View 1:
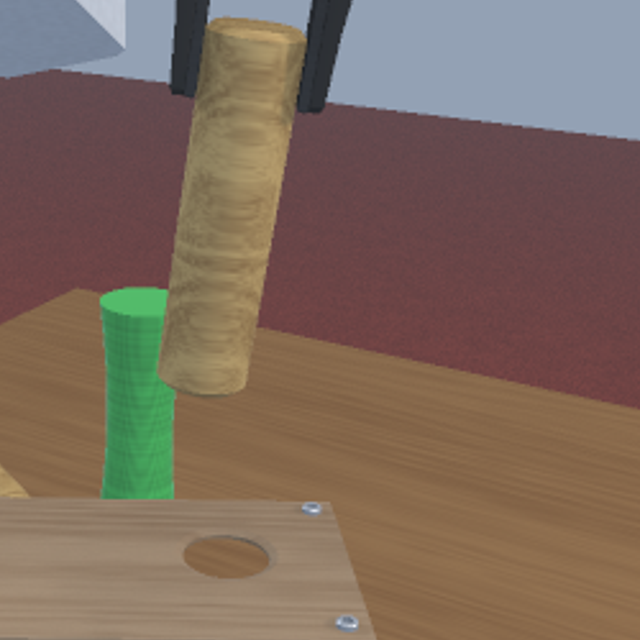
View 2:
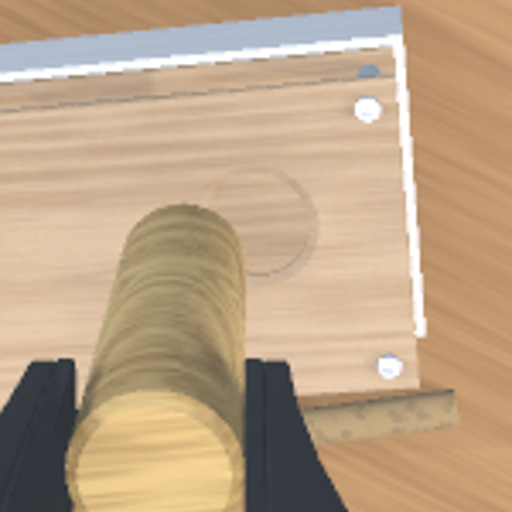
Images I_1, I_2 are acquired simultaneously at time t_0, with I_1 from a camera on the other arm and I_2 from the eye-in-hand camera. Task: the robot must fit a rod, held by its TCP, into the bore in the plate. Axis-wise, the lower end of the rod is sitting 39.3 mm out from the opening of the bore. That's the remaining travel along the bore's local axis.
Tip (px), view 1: [200, 382]
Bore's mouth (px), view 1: [226, 552]
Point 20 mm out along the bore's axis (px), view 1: [231, 475]
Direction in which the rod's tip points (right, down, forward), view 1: [-0.11, 0.87, 0.48]
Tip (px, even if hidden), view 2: [183, 260]
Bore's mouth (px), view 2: [256, 226]
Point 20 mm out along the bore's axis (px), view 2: [246, 260]
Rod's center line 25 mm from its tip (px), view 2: [176, 315]
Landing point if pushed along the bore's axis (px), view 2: [212, 193]
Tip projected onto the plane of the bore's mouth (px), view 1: [191, 536]
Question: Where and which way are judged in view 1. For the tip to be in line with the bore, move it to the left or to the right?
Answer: Right
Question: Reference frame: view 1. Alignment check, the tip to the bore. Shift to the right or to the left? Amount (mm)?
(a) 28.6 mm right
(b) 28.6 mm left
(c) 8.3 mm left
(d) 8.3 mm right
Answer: d
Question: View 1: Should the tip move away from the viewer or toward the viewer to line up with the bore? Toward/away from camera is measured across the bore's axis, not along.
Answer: Toward
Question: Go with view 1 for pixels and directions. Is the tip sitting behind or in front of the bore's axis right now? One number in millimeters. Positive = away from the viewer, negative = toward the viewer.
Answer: 6.4
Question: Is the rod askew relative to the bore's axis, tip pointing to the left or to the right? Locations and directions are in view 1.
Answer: Left
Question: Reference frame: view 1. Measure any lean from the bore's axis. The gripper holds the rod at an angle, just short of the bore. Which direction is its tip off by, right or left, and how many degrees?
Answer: Left, 5 degrees
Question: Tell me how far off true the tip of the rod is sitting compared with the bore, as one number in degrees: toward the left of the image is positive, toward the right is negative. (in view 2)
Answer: 5°
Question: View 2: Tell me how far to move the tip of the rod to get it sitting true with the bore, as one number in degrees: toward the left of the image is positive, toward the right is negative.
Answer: -5°
